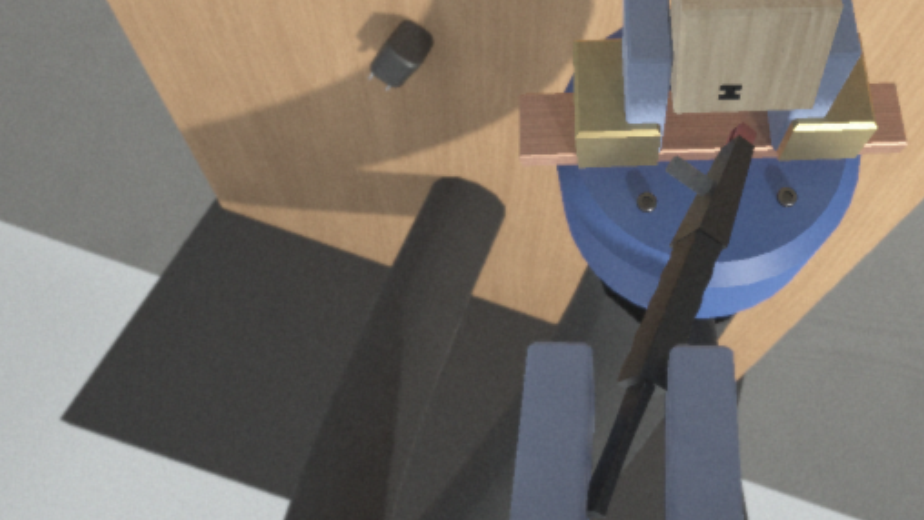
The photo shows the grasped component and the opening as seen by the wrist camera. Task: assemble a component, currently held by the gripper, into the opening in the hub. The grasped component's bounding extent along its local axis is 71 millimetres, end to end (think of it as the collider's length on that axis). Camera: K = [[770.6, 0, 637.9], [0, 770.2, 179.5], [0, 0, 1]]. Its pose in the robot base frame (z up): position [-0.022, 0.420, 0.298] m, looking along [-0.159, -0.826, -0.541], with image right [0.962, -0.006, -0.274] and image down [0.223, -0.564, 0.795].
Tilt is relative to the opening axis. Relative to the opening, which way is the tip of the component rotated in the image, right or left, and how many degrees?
Right, 23 degrees
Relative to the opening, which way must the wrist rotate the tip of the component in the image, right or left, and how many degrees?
Left, 23 degrees
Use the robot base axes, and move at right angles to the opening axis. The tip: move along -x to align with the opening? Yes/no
yes
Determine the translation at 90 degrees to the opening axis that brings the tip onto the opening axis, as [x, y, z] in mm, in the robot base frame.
[-1.8, 1.9, 0.6]
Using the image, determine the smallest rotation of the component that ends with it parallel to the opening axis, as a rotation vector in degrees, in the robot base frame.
[1, 24, -1]
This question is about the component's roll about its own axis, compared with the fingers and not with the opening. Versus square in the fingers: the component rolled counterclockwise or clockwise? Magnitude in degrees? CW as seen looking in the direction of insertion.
Can't tell exactly from this view: probably between 51° clockwise and 17° clockwise. I'd look again from closer, or from another side.
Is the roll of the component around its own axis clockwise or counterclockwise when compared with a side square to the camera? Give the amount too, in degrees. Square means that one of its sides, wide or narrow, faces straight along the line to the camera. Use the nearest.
Can't tell exactly from this view: somewhere between 49° clockwise and 16° clockwise. I'd look again from closer, or from another side.
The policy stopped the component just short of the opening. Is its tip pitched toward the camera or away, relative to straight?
Its tip is pitched away from the camera.
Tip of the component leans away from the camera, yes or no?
Yes
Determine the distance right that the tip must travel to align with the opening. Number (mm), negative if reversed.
-1.5
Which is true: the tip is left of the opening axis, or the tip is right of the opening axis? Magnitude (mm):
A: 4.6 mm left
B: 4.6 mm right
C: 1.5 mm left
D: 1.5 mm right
D
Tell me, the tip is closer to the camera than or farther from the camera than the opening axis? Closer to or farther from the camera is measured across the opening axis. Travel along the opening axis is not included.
farther
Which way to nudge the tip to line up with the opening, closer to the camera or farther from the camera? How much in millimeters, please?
closer, 2.3 mm
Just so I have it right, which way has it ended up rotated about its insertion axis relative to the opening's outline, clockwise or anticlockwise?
Clockwise
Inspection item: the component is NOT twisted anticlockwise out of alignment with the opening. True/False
True
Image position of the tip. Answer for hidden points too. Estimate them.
(744, 129)
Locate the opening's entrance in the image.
(730, 92)
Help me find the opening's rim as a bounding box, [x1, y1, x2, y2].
[719, 85, 741, 99]
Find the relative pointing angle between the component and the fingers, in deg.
20°
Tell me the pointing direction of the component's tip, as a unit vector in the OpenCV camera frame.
[0.36, -0.74, 0.57]
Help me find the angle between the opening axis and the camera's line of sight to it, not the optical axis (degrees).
48°
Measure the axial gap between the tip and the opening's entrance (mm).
7.4 mm
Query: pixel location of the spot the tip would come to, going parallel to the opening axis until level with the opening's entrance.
(739, 99)
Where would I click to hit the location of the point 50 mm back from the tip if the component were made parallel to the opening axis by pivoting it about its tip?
(793, 398)
